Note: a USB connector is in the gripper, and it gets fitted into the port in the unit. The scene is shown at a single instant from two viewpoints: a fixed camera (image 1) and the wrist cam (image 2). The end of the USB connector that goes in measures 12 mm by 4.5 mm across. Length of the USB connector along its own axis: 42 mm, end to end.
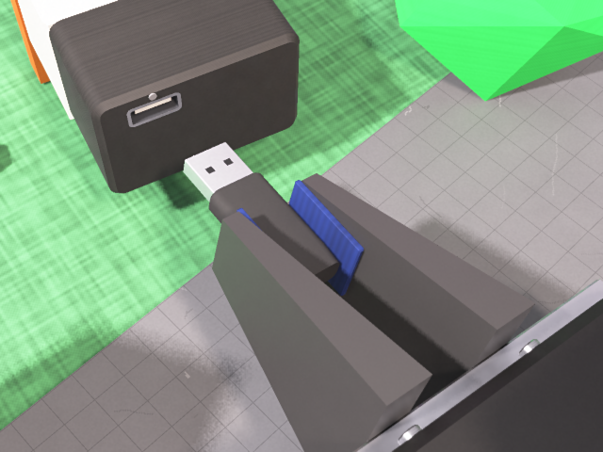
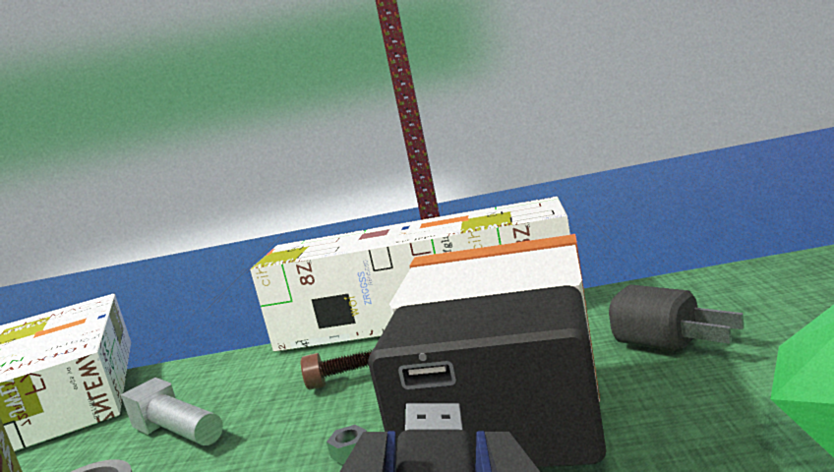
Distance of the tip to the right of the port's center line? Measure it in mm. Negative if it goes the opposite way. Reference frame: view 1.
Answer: 4.8
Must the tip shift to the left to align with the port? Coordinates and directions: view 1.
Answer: yes
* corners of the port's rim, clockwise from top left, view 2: [401, 368], [448, 364], [452, 381], [405, 386]
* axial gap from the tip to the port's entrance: 18.9 mm
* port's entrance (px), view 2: [427, 375]
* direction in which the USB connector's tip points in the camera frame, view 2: [0.00, -0.27, 0.96]
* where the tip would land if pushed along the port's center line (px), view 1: [172, 101]
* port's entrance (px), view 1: [154, 109]
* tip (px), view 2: [432, 411]
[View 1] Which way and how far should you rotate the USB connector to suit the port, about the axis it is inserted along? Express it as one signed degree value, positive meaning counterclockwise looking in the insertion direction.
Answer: +12°
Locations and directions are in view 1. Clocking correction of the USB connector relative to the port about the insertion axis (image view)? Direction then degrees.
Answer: CCW 12 deg
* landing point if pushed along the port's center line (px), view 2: [444, 371]
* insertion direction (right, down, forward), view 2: [0.18, -0.28, 0.94]
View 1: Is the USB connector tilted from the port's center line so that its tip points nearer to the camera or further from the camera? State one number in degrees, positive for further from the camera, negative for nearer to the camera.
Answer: -4
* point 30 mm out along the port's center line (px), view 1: [205, 199]
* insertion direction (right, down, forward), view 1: [-0.46, -0.75, 0.46]
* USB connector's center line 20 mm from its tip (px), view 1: [254, 213]
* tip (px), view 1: [204, 156]
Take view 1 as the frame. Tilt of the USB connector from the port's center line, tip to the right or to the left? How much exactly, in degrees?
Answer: 10° left
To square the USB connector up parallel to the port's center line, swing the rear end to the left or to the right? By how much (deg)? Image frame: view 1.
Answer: 10° left
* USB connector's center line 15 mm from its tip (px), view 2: [434, 451]
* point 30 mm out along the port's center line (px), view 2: [402, 444]
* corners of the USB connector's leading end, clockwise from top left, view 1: [184, 159], [225, 141], [223, 153], [182, 171]
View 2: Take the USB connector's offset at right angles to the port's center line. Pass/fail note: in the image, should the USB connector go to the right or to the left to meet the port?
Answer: To the left
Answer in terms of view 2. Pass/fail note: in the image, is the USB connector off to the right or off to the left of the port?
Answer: Off to the right
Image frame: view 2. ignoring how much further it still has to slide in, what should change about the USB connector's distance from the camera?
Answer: make it farther
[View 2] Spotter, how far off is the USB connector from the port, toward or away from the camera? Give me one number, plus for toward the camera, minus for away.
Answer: +2.7 mm
